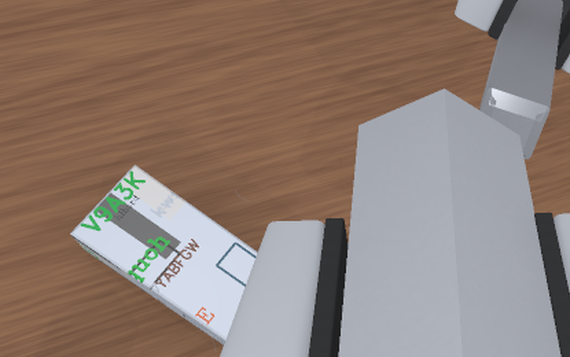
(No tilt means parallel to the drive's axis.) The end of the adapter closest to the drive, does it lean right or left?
It leans left.
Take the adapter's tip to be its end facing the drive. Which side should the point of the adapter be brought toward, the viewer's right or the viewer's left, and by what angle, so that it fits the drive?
The viewer's right, 12°
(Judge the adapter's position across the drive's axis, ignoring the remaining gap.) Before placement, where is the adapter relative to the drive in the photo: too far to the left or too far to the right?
It's too far to the left.
